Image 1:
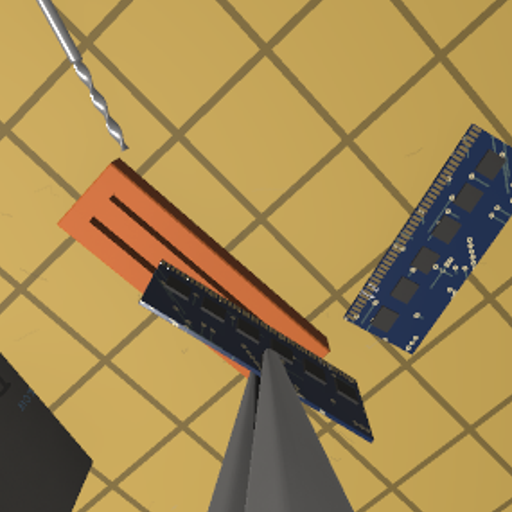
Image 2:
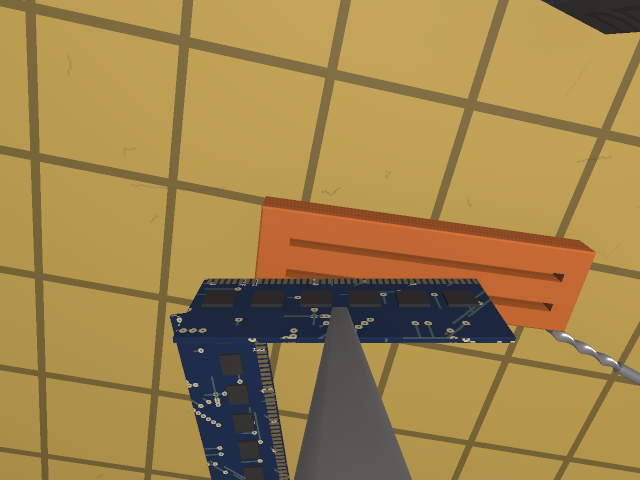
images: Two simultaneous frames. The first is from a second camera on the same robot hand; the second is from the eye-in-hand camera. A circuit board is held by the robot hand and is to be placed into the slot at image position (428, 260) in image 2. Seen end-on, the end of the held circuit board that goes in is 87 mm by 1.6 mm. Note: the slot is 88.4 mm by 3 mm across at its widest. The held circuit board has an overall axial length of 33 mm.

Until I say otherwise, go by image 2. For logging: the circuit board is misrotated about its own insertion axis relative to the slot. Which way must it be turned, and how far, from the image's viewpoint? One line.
clockwise 8 degrees

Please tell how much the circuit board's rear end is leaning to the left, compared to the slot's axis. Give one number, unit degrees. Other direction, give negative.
0

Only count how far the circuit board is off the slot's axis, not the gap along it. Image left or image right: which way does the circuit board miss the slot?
Image left
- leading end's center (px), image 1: (261, 323)
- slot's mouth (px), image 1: (187, 298)
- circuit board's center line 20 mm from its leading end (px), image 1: (261, 352)
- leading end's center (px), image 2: (340, 280)
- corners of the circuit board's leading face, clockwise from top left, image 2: (211, 278), (469, 278), (469, 282), (212, 282)
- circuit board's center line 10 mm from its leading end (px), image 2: (341, 295)
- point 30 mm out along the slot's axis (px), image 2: (453, 311)
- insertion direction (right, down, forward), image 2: [0.00, -0.37, 0.93]
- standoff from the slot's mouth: 0 mm
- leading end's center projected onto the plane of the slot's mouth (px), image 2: (340, 280)
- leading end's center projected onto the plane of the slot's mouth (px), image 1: (261, 322)

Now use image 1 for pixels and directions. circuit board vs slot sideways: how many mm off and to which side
28 mm, right

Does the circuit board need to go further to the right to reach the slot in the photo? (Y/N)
N
